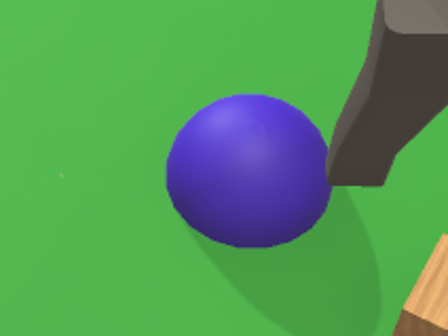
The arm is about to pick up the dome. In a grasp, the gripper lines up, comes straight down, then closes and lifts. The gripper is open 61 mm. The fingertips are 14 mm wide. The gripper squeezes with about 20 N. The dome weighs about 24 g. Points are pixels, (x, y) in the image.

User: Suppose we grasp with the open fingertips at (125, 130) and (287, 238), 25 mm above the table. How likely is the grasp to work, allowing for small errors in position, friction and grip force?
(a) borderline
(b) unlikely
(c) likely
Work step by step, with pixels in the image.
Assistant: Way in: clear.
Between the pads: nothing. They close 5 mm short of it.
Answer: b
